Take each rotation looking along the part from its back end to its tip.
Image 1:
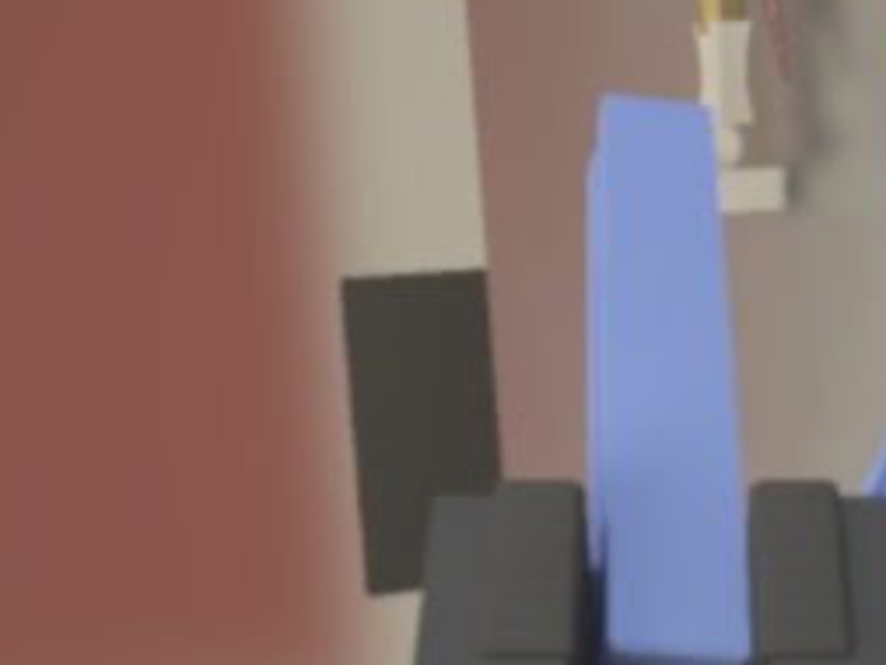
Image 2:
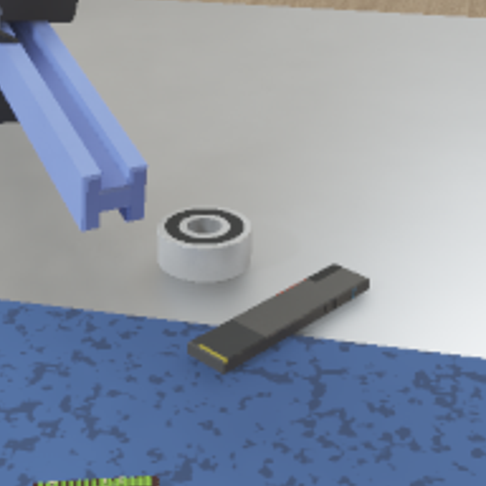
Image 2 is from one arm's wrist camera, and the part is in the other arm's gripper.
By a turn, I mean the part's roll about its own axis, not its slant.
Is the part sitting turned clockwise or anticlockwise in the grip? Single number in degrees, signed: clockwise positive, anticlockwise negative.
10
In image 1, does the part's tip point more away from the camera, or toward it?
Away
